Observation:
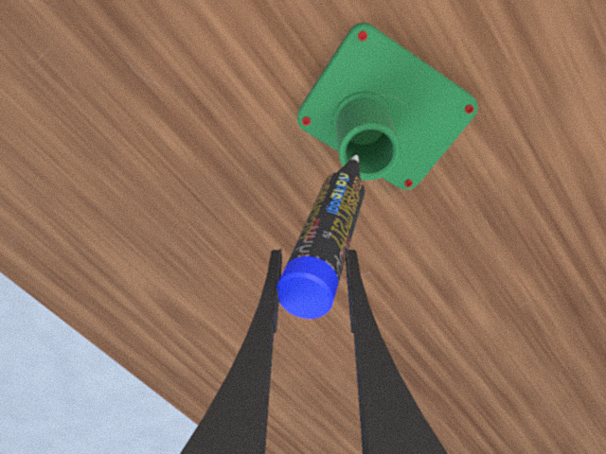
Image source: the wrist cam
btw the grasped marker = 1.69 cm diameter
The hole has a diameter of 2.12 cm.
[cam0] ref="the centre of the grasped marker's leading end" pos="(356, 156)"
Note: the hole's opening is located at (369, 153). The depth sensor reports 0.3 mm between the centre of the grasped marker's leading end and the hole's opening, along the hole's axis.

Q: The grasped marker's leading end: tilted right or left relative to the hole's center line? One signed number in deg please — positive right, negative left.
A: 12
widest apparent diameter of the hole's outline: 48 px
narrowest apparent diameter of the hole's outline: 44 px
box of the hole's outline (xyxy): [345, 130, 393, 174]
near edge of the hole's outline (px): (365, 131)
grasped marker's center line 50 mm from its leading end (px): (335, 212)
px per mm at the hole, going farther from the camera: 2.1
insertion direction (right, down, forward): [0.00, -0.53, 0.85]
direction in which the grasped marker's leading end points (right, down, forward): [0.22, -0.52, 0.83]
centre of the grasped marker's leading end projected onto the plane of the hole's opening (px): (356, 156)
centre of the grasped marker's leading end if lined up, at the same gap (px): (369, 153)
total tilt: 13°
